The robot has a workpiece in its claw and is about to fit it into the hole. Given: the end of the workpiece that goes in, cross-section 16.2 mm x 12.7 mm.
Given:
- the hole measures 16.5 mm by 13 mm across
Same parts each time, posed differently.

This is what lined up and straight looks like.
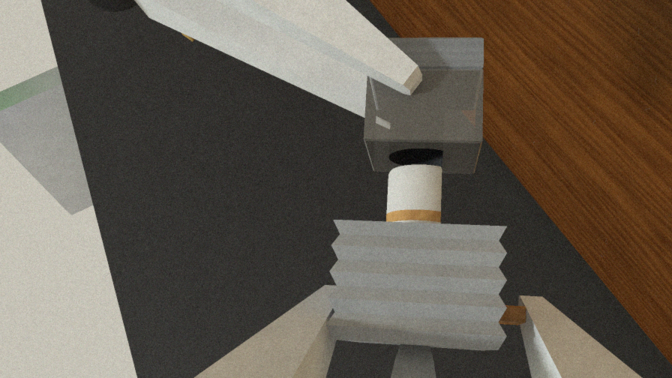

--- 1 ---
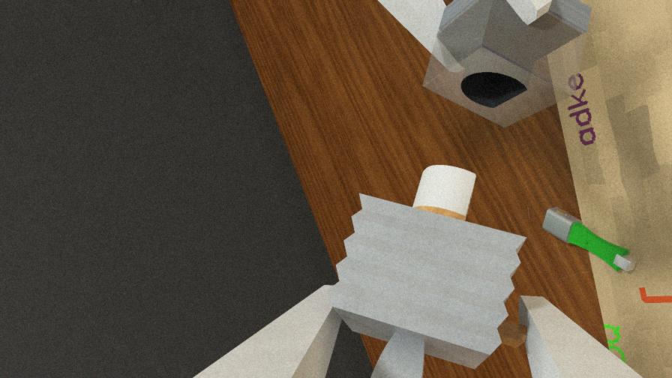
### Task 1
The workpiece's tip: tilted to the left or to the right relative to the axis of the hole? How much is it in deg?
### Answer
1° right

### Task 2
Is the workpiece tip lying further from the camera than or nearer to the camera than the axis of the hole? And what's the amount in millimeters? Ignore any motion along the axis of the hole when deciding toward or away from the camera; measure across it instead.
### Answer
6 mm further

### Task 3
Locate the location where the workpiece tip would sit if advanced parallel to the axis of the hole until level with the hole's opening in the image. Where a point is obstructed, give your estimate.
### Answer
(475, 100)

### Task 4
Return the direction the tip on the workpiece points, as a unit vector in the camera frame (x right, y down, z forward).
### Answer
[0.31, -0.91, 0.28]

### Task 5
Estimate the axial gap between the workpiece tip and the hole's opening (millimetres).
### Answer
22

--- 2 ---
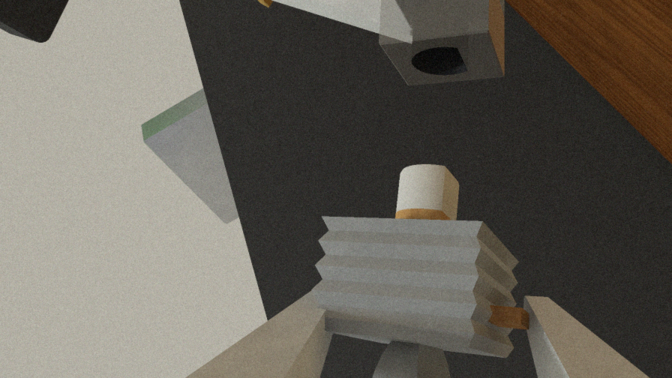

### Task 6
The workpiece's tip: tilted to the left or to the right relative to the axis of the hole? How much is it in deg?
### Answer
3° right

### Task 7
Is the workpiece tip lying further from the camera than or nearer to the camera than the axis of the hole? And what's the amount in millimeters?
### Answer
1 mm nearer

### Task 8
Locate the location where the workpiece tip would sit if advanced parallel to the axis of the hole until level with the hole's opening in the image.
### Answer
(437, 59)

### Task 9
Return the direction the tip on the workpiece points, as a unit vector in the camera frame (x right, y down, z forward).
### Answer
[0.13, -0.96, 0.25]

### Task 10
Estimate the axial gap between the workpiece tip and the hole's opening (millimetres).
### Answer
30

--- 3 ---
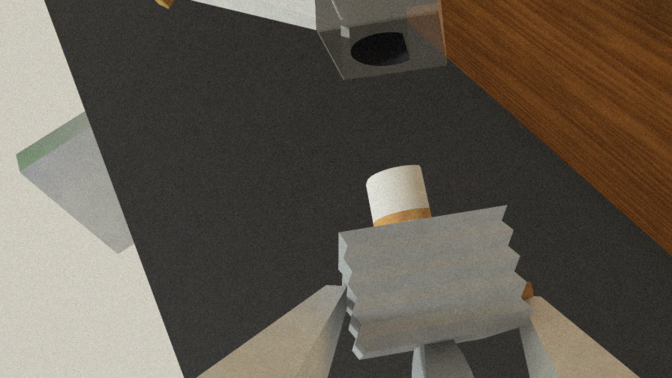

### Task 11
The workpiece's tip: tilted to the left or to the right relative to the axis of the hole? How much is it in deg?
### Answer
7° left

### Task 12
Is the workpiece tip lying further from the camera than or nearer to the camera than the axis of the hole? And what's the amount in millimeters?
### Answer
15 mm further

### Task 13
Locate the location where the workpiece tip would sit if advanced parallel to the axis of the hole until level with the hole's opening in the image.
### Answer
(391, 77)

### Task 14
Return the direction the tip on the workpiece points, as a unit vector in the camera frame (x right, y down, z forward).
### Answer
[-0.16, -0.94, 0.29]

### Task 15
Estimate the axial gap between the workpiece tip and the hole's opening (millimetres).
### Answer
26

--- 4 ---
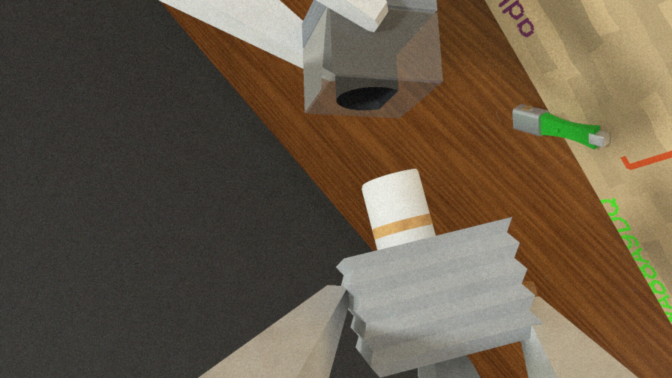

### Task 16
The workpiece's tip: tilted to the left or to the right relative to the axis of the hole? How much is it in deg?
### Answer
11° left

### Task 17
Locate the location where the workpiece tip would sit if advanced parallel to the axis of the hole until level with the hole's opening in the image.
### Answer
(389, 98)

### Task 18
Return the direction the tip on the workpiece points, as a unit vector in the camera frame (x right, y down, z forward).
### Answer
[-0.24, -0.96, 0.15]

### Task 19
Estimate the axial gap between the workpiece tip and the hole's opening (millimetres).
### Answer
20

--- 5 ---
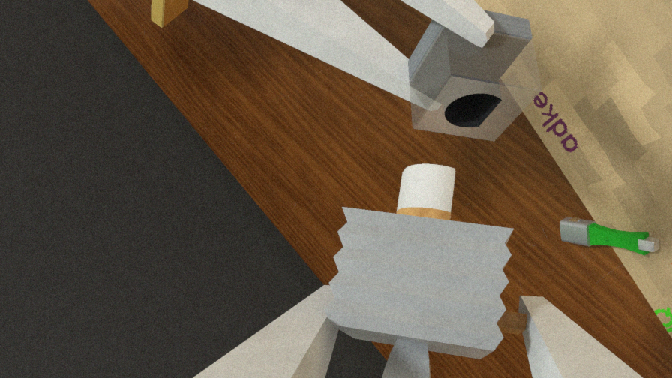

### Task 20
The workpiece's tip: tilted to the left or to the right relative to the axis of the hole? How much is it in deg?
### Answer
12° right

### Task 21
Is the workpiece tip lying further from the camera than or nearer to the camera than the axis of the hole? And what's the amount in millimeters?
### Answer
14 mm nearer

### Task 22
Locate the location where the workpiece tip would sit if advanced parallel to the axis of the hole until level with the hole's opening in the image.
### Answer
(428, 87)

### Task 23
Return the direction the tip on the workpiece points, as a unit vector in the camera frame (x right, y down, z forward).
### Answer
[0.17, -0.95, 0.27]

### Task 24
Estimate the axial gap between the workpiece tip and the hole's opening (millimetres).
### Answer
26

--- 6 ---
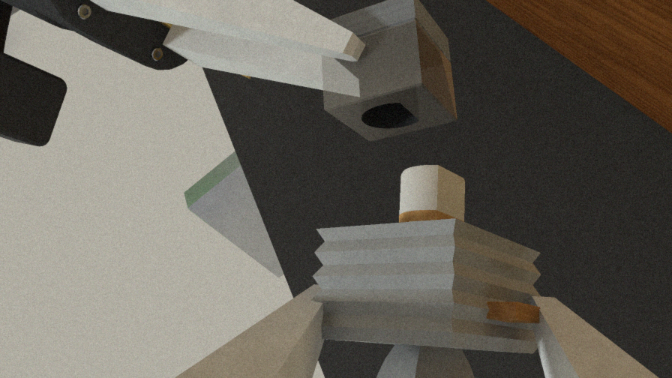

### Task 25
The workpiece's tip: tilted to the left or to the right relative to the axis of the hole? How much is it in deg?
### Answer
7° right

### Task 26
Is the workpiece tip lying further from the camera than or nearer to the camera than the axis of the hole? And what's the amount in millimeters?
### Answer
6 mm nearer

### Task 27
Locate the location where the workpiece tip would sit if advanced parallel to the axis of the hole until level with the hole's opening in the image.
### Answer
(427, 102)

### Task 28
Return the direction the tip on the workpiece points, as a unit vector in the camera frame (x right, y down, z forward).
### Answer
[0.07, -0.97, 0.24]

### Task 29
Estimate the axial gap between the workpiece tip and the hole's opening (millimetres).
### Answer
19

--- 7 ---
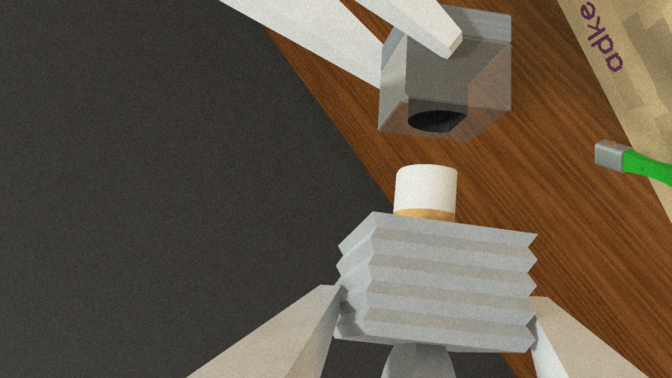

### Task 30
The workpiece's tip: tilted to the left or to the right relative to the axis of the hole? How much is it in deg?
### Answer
2° right

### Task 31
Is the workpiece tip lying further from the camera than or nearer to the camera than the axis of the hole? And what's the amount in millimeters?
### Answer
5 mm nearer

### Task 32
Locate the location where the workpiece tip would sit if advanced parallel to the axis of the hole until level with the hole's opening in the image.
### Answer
(432, 114)

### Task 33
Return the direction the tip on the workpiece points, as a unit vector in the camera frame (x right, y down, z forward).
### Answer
[0.10, -0.96, 0.26]

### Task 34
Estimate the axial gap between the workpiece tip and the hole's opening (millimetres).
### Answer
15
